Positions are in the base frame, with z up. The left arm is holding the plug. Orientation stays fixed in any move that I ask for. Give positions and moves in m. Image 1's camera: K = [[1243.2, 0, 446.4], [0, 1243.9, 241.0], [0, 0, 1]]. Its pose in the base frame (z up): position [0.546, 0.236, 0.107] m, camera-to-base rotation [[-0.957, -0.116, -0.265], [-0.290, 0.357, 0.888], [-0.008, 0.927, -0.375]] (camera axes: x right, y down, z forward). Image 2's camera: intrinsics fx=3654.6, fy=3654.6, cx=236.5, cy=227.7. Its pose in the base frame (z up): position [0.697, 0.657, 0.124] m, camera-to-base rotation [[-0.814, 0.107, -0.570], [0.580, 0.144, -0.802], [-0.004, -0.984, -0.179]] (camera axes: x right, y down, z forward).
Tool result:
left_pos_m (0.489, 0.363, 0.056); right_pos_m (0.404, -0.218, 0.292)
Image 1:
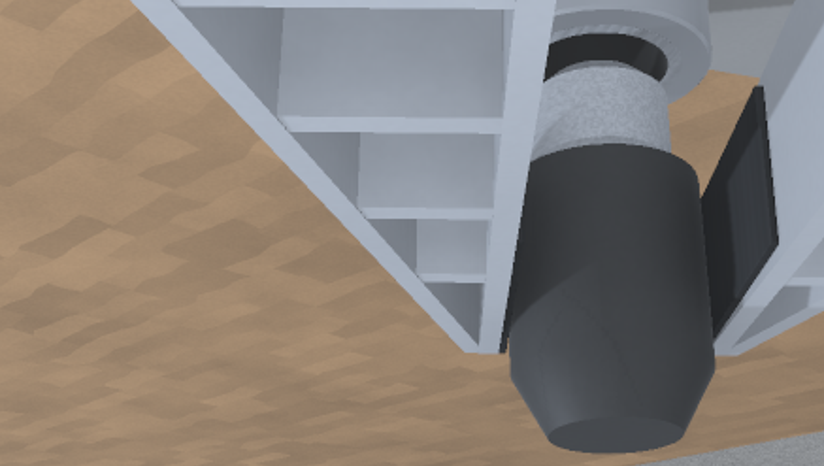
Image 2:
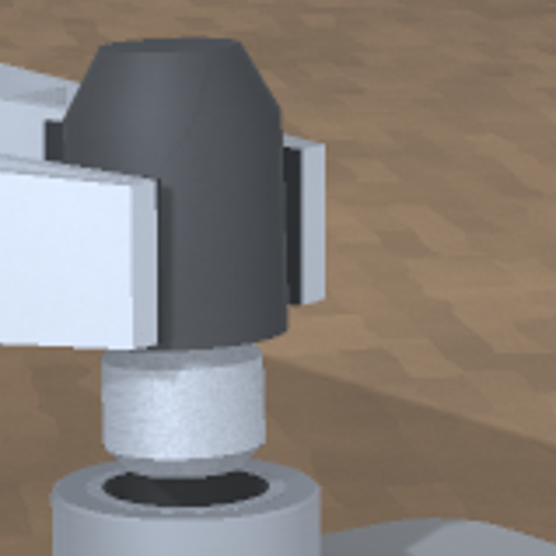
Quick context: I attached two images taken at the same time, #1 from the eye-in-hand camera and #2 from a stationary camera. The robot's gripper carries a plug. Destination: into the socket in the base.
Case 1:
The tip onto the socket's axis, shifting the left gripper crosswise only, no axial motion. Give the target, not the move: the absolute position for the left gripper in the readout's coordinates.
(0.489, 0.363, 0.056)
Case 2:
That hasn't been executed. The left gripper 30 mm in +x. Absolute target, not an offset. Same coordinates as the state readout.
(0.519, 0.363, 0.056)
